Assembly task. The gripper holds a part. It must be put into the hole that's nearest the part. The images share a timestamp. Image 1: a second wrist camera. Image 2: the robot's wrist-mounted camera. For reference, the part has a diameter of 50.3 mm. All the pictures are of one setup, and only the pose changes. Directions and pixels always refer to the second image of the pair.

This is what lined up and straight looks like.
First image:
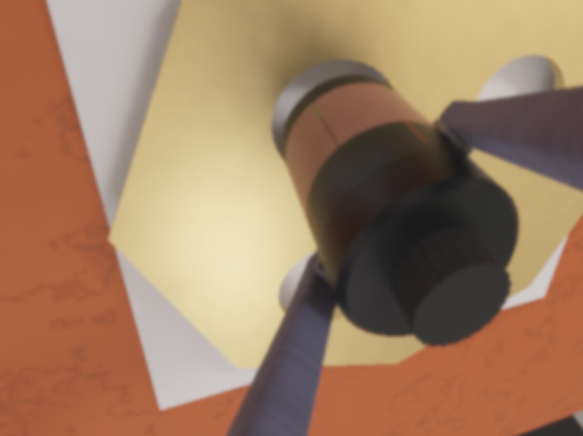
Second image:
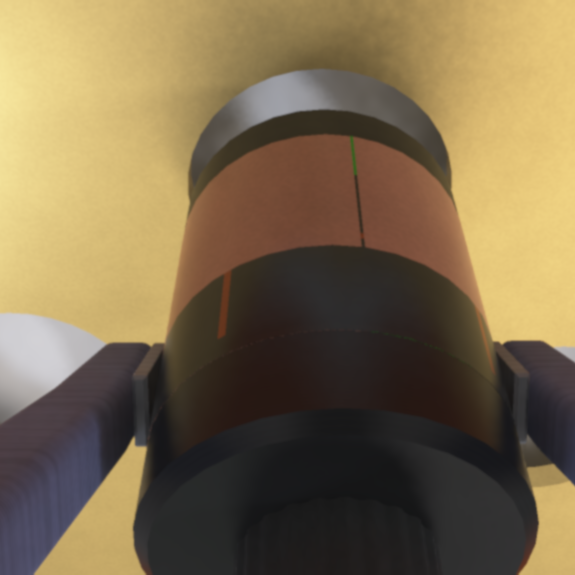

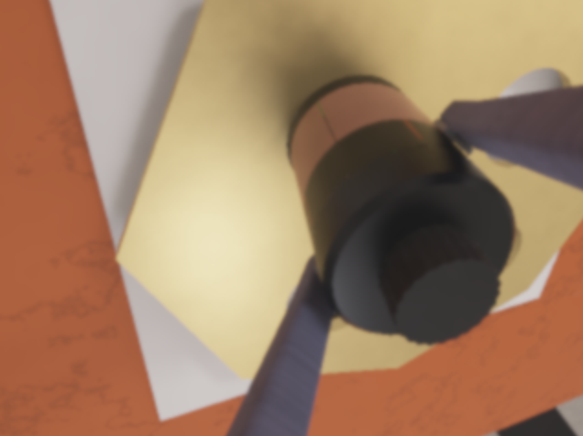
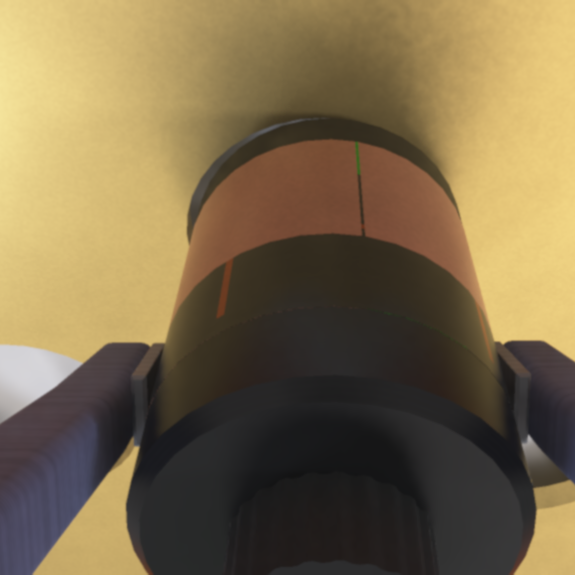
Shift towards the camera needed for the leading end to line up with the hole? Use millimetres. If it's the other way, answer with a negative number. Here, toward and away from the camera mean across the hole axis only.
-2
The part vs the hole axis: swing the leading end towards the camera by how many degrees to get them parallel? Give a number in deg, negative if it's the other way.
+7

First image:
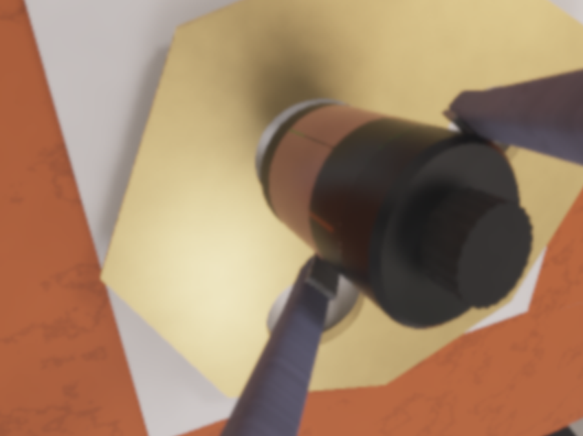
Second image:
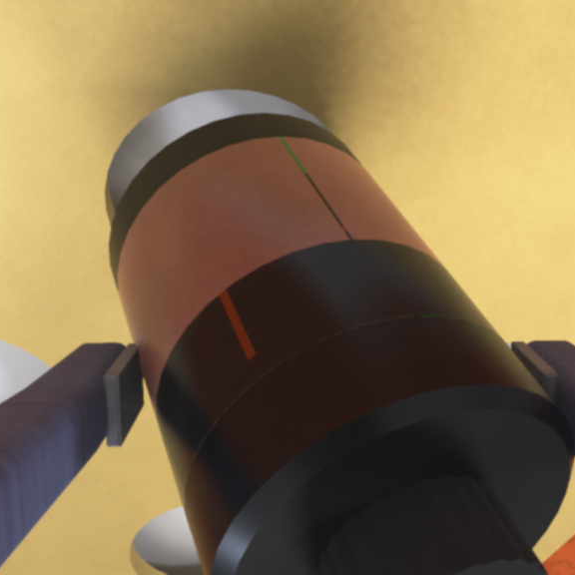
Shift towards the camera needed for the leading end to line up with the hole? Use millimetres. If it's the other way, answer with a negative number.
-7

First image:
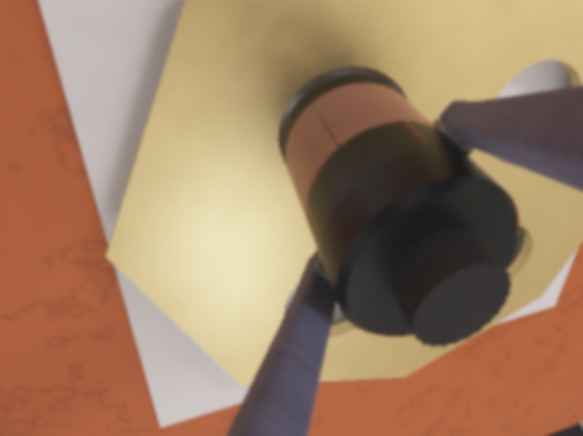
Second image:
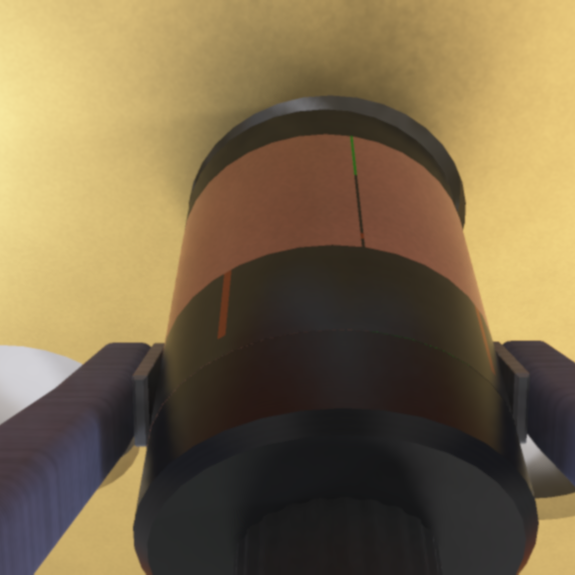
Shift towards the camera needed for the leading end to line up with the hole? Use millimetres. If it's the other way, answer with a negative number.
0
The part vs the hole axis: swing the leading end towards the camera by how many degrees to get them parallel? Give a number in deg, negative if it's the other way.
0
